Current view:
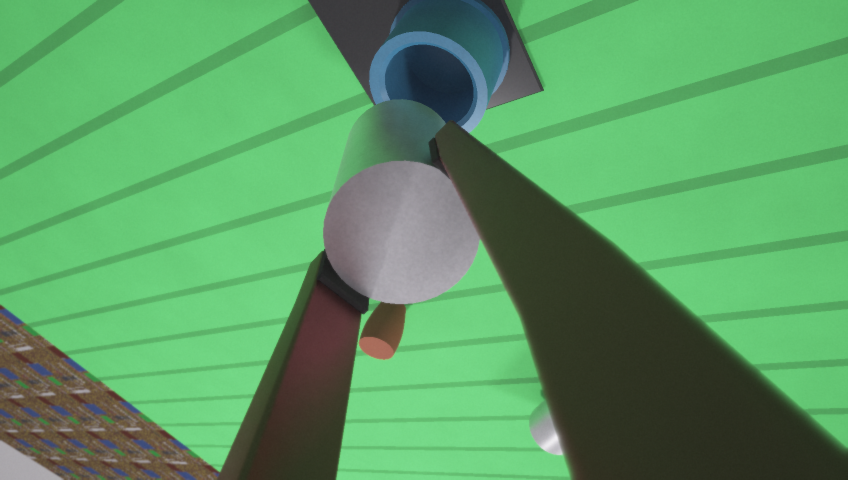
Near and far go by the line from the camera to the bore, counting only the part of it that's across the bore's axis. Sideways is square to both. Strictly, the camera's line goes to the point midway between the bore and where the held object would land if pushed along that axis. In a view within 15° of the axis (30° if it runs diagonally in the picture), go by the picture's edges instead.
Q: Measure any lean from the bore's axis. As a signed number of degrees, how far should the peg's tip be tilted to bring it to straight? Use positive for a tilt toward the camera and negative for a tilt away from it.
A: +26.4°
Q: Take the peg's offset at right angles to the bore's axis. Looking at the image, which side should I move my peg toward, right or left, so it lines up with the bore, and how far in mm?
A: Left, 2.0 mm
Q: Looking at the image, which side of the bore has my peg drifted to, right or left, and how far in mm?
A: Right, 2.0 mm
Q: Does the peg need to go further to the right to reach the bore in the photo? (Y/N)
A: N
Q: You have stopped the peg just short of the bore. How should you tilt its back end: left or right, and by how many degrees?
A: Left, 7.7°
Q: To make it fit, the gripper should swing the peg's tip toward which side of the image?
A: Right
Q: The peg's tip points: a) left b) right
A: a
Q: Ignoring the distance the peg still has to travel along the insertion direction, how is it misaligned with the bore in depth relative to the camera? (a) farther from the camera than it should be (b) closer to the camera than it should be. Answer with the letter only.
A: b
